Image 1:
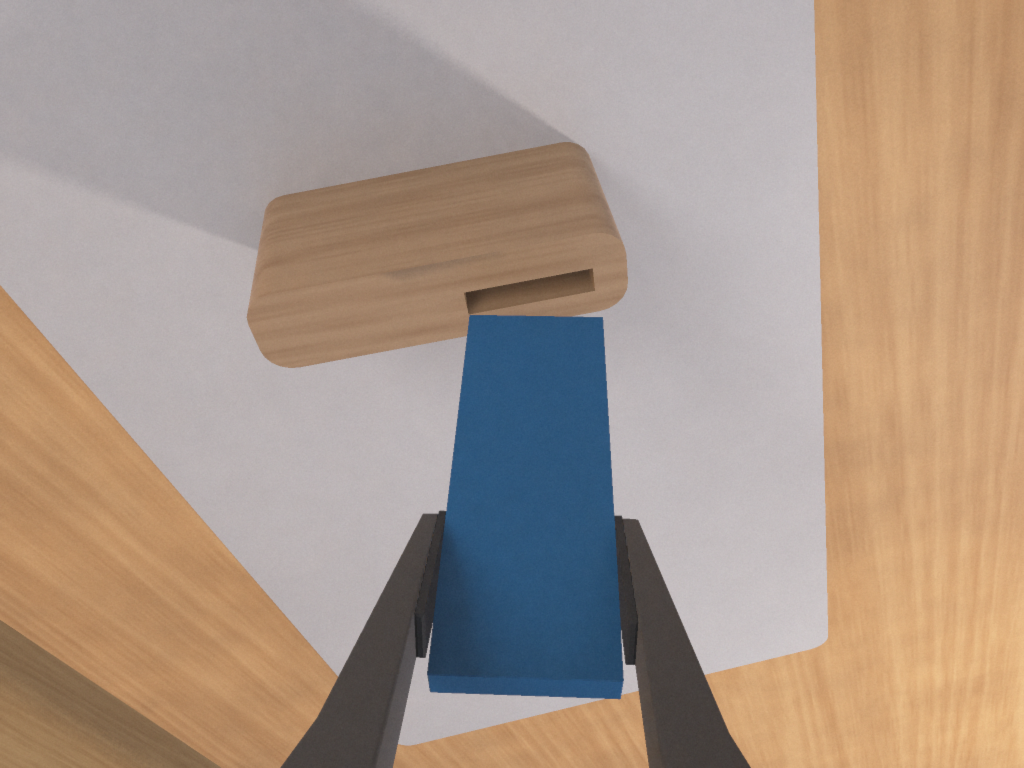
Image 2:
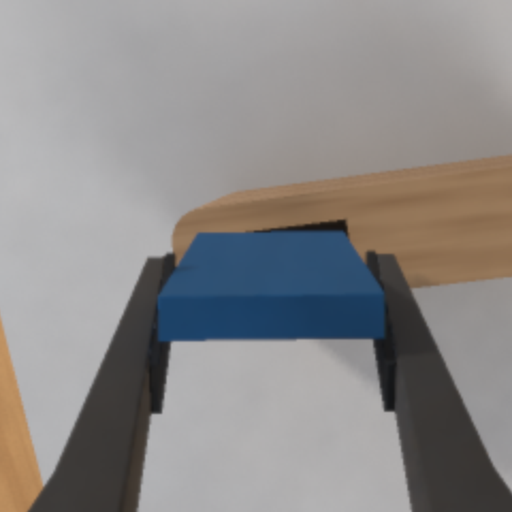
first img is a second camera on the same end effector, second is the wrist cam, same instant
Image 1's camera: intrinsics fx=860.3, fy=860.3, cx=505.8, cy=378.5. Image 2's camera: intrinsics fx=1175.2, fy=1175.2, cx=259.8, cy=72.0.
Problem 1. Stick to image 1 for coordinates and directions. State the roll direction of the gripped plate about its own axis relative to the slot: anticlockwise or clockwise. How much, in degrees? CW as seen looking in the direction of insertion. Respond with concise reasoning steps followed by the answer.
Across its tip, its midline runs from (470, 324) to (602, 326)
Matched to the slot, that would run from (471, 330) to (602, 320)
So it's rolled about 7° clockwise
=> 7 degrees clockwise
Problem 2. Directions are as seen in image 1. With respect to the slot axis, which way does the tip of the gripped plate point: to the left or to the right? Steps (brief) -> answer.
Tip at (535, 325)
50 mm back along its center line: (531, 487)
If it were straight, that would be at (571, 482)
The difference has a component of 40.3 px to the left
At about 5.02 px/mm, that's 40.3 / 5.02 = 8.0 mm
Its back end leans asin(8.0 / 50) = 9° that way, so its tip points to the right
=> Right
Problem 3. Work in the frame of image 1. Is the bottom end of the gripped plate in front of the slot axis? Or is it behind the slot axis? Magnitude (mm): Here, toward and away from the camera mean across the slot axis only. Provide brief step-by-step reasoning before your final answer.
Tip at (535, 325), slot at (530, 291)
Gap along the axis ≈ 12.4 mm
Pushed straight in, it lands at (529, 294)
Its miss has a component of 2.7 px away from the viewer
Scale that way ≈ 3.16 px/mm
Offset = 2.7 / 3.16 = 0.9 mm
=> 0.9 mm behind
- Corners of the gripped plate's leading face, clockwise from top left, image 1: (469, 314), (603, 316), (601, 336), (470, 334)
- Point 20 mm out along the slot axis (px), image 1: (541, 342)
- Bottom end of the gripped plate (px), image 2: (270, 246)
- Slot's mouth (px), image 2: (278, 243)
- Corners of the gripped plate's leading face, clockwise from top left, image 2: (197, 232), (343, 231), (343, 260), (198, 261)
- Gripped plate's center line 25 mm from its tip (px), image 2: (270, 260)
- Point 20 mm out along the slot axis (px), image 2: (264, 255)
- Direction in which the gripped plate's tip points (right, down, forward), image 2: [0.01, 0.04, 1.00]
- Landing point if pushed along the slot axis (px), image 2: (279, 239)
